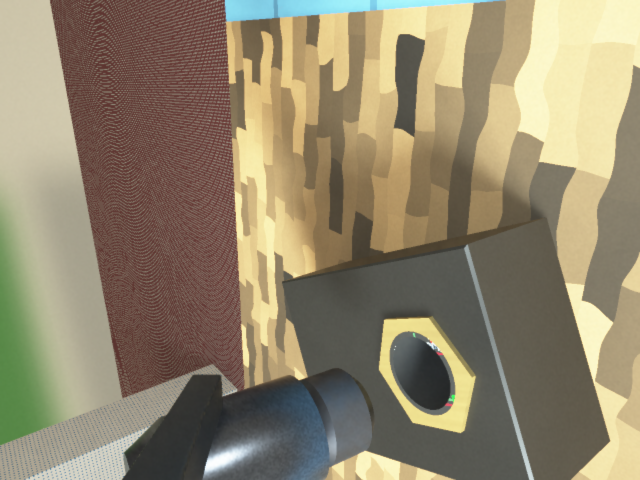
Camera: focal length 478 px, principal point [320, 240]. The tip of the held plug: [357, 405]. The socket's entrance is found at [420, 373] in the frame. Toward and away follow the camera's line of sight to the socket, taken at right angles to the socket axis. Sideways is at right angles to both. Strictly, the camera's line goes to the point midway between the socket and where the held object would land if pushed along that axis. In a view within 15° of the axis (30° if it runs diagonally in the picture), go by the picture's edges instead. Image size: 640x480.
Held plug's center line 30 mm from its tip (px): [227, 456]
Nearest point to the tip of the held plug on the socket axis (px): [354, 408]
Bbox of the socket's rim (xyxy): [393, 336, 450, 409]
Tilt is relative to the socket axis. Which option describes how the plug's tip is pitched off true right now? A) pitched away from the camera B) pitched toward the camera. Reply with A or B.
B
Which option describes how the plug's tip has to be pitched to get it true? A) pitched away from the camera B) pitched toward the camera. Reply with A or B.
A
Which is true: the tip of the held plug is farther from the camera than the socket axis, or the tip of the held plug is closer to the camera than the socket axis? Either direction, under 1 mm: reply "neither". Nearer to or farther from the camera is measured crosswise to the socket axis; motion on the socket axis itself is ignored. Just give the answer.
Closer
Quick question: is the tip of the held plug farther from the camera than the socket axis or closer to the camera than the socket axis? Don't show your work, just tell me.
Closer
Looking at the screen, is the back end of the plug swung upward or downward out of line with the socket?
upward
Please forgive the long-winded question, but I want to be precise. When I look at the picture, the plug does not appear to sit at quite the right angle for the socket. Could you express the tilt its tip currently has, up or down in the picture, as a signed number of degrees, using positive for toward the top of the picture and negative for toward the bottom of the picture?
-5.2°
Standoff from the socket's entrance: 0.022 m
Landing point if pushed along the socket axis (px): [423, 369]
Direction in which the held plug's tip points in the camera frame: [0.86, -0.16, 0.49]
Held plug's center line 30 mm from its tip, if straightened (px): [234, 470]
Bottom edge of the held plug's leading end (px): [368, 434]
